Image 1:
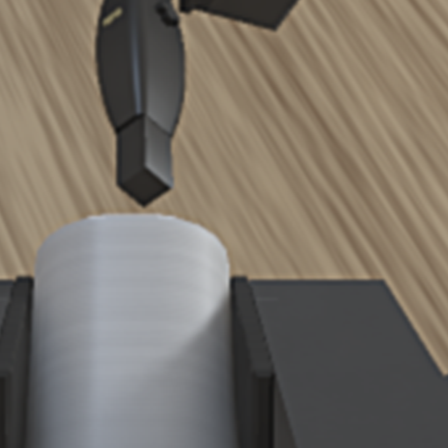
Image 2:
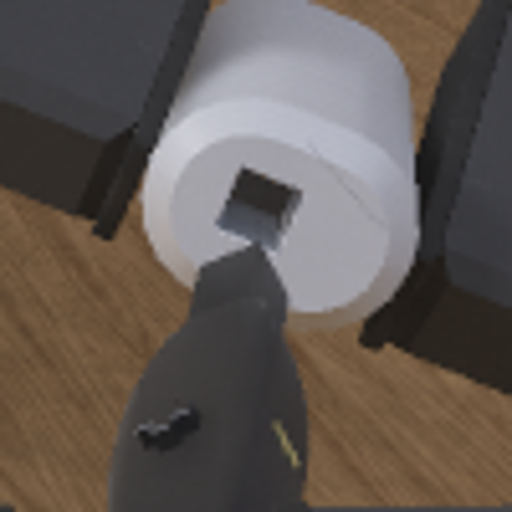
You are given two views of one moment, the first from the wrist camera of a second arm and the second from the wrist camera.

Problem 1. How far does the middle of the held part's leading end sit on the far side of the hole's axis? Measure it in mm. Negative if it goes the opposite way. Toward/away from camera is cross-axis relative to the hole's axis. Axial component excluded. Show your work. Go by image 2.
Image 2: tip at (244,280), hole at (259,210)
Image 1: tip at (144,187), hole at (147,247)
Let g be the gap along the axis, d the offset away from image 2's camera, and s the offset to the right in image 2
s ≈ -0.3 mm
In image 2 it looks 4.6 mm out along the axis: 0.27 g + 0.96 d = 4.6
In image 1 it looks 6.3 mm out along the axis: 0.77 g - 0.62 d + 0.18 s = 6.3
Solving: g = 9.9 mm, d = 2.0 mm
Answer: 2.0
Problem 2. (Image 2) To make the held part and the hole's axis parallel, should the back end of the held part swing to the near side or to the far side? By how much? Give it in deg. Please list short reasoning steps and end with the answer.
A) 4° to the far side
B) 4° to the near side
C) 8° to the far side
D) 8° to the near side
If it were straight, the held part would be seen about 17° from end-on
It's seen about 25° from end-on
Its back end leans 25 - 17 = 8° to the far side, so its tip points to the near side
Answer: D
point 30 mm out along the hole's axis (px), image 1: (145,45)
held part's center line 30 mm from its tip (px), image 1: (139,28)
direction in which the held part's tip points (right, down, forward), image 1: [0.01, 0.59, -0.81]
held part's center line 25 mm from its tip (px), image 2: (210,460)
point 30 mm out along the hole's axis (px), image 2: (240,349)
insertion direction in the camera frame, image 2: [0.10, -0.28, 0.95]
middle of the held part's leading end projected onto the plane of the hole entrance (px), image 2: (250,237)
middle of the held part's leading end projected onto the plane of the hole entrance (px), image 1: (145,260)
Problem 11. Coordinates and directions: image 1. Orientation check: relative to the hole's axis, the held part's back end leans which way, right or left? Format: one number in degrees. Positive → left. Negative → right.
1
